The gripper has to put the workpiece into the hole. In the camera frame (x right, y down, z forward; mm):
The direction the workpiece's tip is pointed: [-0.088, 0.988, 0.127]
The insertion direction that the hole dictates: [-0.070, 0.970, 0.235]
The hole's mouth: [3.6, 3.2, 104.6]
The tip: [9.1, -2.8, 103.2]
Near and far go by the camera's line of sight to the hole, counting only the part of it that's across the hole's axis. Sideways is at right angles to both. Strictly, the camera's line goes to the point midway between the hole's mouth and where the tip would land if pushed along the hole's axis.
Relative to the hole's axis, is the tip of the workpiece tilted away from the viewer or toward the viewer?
toward
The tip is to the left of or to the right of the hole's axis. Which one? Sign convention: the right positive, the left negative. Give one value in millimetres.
5
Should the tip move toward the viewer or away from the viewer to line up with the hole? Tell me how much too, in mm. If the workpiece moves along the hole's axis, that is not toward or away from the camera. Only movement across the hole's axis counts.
0 mm
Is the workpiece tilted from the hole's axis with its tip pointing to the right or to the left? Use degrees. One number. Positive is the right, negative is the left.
-1
